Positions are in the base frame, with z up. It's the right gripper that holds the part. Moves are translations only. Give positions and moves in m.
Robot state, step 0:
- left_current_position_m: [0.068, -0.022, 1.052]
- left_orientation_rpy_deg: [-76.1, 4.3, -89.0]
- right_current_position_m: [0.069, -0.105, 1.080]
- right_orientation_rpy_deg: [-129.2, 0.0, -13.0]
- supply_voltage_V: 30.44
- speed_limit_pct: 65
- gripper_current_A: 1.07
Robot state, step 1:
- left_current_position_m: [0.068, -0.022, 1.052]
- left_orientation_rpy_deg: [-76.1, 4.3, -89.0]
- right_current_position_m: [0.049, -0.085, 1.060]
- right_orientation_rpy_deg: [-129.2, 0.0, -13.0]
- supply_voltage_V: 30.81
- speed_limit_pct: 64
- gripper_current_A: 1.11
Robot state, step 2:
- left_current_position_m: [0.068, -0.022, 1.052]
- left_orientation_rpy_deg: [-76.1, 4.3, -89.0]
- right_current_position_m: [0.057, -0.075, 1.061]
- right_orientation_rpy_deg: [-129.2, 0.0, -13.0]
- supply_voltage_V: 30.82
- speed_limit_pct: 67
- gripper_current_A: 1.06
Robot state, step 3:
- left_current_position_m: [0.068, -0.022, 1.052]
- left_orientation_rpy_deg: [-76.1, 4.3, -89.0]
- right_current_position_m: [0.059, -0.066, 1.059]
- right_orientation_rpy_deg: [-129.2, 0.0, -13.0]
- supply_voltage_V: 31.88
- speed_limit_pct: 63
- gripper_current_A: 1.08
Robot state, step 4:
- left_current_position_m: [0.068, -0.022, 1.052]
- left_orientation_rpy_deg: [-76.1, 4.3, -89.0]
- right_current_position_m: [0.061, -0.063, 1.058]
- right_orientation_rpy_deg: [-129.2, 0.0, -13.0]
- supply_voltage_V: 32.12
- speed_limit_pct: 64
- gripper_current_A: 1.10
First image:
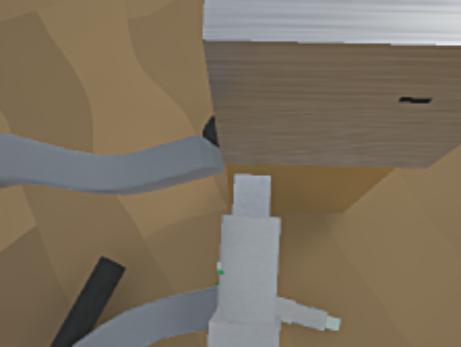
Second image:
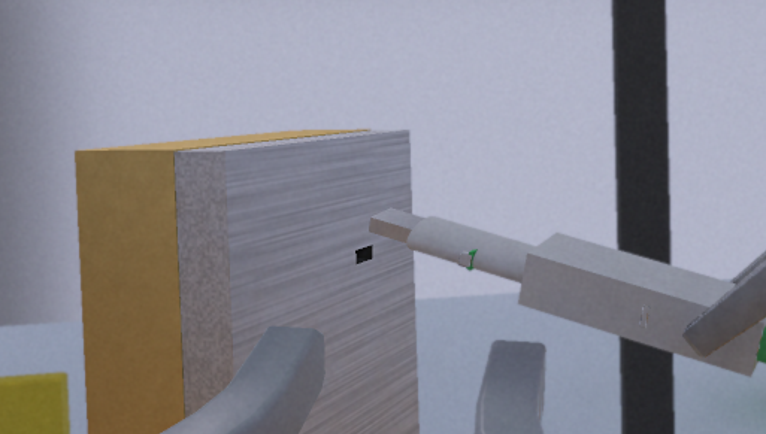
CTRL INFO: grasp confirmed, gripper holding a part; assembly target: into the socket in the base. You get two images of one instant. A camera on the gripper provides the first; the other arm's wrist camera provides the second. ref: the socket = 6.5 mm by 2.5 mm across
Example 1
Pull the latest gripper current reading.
1.10 A

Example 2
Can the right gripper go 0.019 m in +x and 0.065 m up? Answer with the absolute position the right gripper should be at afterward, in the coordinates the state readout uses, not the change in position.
[0.080, -0.063, 1.123]
